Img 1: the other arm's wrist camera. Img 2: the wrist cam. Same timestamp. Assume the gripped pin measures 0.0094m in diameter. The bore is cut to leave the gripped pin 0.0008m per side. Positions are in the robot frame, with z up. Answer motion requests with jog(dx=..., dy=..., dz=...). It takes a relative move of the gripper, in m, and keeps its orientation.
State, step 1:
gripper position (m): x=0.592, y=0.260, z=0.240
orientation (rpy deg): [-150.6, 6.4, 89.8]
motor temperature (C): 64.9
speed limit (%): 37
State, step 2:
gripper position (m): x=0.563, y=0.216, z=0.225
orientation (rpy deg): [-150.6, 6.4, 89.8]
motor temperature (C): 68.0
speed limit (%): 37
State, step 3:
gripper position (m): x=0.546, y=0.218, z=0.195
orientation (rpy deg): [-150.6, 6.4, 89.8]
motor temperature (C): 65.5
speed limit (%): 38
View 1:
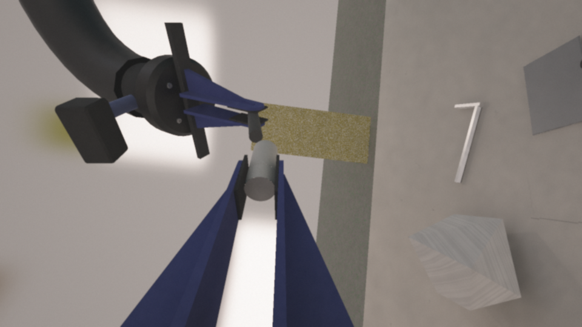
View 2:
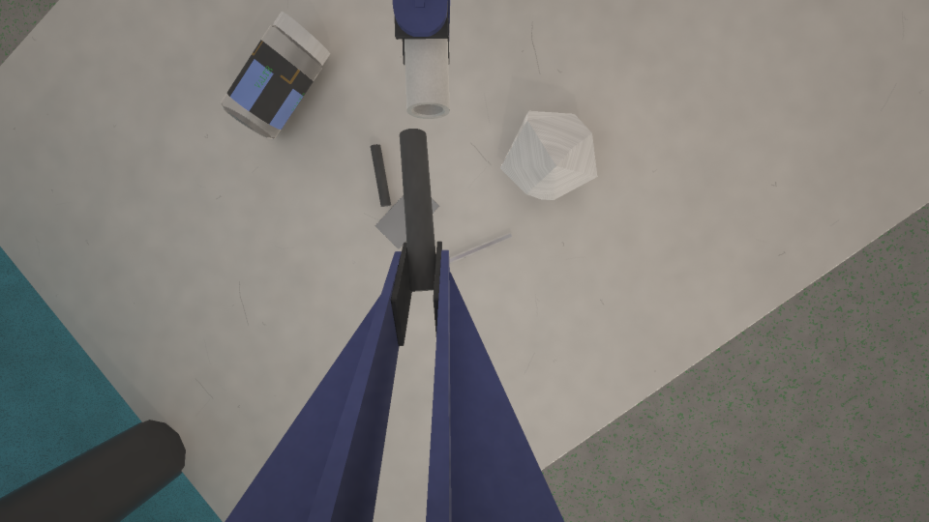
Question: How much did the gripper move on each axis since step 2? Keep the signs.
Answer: x=-0.017, y=0.002, z=-0.030
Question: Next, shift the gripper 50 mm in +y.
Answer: jog(dx=0.000, dy=0.050, dz=0.000)
